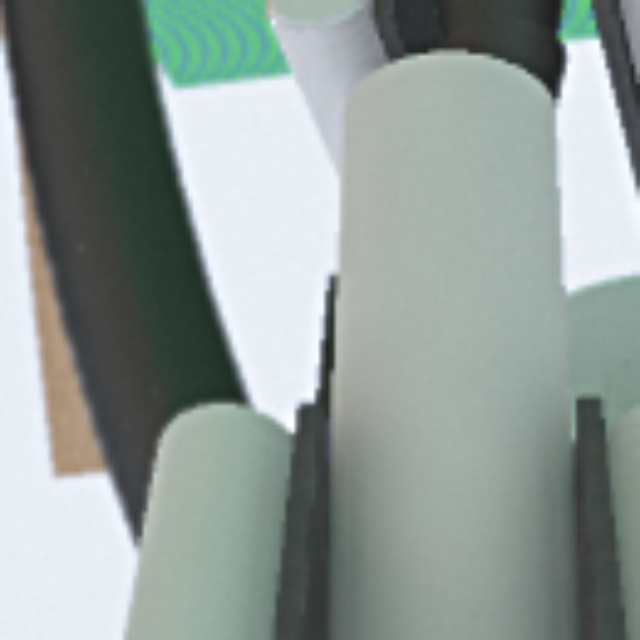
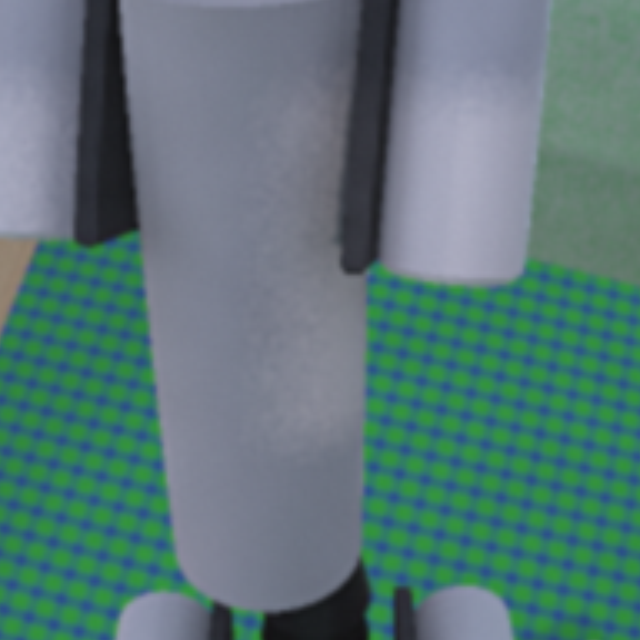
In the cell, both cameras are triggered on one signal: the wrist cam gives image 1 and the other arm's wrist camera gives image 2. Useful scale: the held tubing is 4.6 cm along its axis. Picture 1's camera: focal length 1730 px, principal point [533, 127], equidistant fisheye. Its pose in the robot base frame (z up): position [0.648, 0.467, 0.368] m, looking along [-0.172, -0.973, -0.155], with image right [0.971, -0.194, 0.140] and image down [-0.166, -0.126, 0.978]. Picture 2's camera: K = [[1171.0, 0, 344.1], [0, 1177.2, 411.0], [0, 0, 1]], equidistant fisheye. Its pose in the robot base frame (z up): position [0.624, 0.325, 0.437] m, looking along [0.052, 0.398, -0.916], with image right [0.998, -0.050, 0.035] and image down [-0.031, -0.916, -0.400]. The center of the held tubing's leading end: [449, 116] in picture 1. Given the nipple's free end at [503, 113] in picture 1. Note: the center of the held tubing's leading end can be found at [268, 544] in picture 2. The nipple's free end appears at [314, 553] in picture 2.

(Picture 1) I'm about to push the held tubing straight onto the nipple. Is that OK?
Not yet. Shift the held tubing 0.0037 m right. Then guide it straight on.
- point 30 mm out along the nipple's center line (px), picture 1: [514, 516]
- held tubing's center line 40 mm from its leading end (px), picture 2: [248, 57]
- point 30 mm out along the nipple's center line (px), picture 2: [310, 212]
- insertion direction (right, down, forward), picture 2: [-0.01, 0.78, 0.62]
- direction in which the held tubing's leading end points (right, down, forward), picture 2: [-0.01, 0.78, 0.62]
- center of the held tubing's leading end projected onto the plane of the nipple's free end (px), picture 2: [268, 546]
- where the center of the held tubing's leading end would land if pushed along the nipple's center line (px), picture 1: [449, 114]

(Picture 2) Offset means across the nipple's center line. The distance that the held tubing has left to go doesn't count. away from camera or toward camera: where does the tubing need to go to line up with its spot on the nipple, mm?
toward camera, 0.9 mm

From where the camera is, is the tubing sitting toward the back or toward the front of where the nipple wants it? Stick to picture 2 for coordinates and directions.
back
